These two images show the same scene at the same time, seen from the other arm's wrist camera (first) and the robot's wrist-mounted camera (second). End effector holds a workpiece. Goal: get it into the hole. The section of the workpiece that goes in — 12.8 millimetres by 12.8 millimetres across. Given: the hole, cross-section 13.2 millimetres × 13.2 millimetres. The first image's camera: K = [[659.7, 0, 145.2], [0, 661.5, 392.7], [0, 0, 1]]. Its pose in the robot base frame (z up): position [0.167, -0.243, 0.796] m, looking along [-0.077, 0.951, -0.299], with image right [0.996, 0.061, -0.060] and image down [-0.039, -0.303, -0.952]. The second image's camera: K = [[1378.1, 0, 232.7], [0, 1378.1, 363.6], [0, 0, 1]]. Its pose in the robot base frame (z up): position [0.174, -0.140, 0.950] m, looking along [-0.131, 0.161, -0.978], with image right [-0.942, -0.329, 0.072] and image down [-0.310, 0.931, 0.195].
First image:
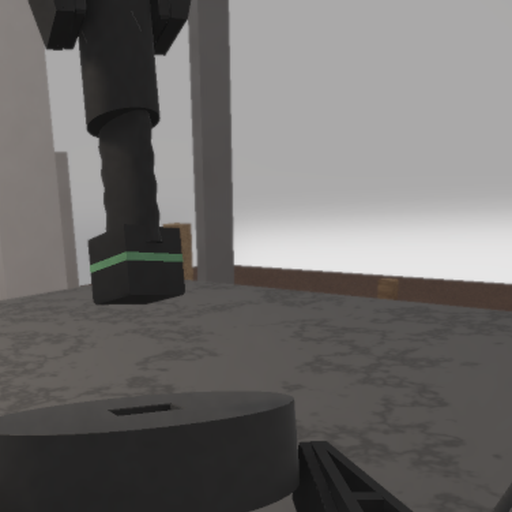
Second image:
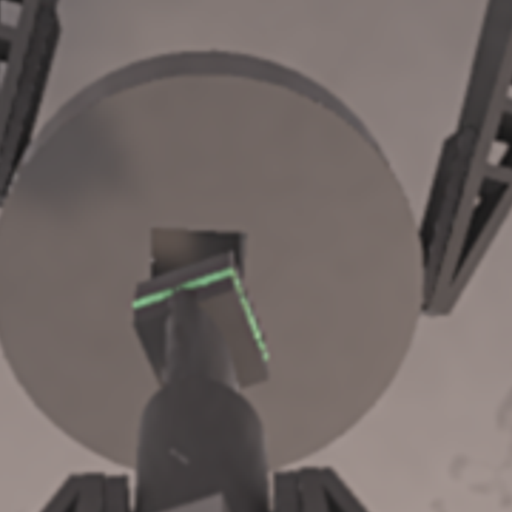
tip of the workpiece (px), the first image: (139, 300)
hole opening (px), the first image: (146, 409)
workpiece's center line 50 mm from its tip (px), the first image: (115, 37)
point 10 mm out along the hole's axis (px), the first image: (141, 359)
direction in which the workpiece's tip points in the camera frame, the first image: [0.09, 1.00, 0.02]
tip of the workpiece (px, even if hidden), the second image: (201, 308)
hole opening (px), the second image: (196, 274)
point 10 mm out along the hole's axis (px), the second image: (197, 299)
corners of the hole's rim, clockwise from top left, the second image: (152, 228), (245, 233), (239, 318), (148, 314)
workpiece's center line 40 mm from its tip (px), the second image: (202, 472)
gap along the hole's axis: 21 mm
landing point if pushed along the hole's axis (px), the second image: (198, 252)
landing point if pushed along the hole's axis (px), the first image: (148, 410)
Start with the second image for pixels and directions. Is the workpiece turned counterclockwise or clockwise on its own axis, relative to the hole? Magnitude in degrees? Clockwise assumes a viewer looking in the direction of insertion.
counterclockwise, 24 degrees
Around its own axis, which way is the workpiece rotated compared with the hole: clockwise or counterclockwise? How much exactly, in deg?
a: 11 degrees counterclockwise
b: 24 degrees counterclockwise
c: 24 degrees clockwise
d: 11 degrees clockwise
b
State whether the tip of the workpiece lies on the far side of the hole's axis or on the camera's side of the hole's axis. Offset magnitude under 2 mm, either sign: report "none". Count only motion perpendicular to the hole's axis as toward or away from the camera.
camera's side
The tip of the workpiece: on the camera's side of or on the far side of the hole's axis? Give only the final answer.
camera's side
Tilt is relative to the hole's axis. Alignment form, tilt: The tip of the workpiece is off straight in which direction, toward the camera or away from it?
The tip is off straight by 3° toward the camera.
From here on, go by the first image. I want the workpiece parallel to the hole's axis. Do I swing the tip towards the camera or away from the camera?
away
